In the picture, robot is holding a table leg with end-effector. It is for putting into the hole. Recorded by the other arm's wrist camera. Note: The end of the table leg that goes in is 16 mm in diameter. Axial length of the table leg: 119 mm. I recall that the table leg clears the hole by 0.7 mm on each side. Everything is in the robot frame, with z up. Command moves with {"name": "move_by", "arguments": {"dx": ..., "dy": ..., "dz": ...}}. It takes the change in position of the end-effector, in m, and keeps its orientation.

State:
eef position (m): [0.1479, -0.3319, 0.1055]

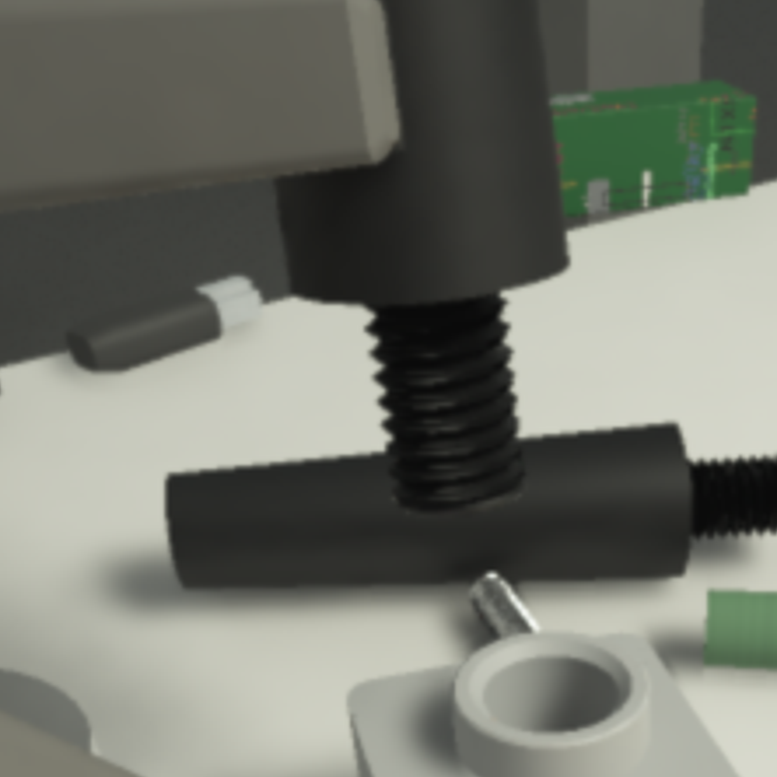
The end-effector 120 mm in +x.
{"name": "move_by", "arguments": {"dx": 0.1200, "dy": 0.0000, "dz": 0.0000}}
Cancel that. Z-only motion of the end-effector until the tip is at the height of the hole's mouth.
{"name": "move_by", "arguments": {"dx": 0.0000, "dy": 0.0000, "dz": -0.0237}}
